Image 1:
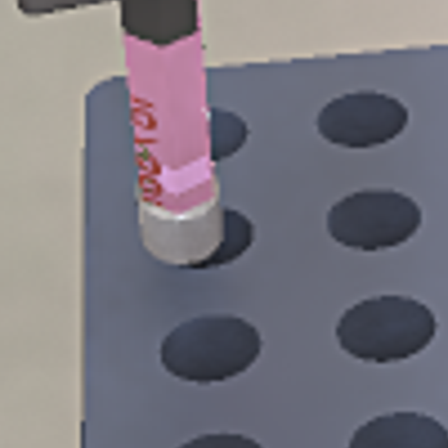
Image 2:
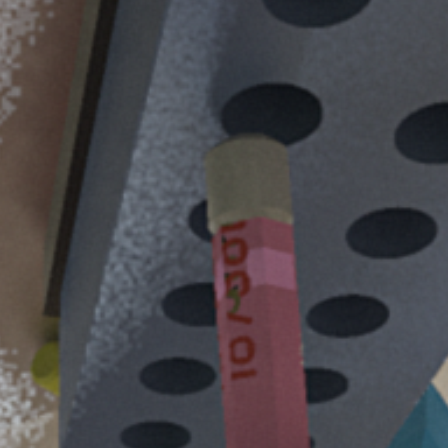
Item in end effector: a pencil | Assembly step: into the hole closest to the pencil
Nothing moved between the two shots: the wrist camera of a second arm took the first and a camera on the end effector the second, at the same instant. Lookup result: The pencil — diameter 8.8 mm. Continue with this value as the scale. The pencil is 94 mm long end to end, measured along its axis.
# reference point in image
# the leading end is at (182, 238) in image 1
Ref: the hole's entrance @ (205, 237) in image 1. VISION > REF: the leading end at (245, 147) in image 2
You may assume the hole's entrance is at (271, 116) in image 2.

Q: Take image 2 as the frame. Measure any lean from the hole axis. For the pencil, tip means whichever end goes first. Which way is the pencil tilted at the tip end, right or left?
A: Left
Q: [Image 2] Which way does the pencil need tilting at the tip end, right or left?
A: Right
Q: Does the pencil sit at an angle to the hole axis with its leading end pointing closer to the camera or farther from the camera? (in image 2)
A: Closer
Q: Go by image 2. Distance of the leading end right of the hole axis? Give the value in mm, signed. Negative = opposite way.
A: -3
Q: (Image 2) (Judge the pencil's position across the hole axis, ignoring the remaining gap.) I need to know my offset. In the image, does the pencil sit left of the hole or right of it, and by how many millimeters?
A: Left of it, 3 mm
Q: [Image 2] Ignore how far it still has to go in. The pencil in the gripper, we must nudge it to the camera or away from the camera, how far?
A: To the camera, 2 mm.
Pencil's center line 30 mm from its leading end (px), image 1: (164, 50)
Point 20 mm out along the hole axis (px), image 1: (177, 93)
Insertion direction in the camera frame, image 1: [-0.01, 0.69, 0.72]
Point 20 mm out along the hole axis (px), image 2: (278, 281)
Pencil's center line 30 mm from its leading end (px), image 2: (265, 424)
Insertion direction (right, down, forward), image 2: [-0.01, -0.94, 0.34]
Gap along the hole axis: 2 mm
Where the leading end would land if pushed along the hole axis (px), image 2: (244, 129)
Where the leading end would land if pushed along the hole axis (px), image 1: (185, 254)
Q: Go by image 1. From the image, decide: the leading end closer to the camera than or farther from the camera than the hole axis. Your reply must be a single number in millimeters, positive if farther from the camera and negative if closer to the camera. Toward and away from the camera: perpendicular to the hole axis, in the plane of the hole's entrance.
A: -2
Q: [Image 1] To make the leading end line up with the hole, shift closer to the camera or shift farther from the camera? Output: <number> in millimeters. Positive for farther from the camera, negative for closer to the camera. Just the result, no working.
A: 2
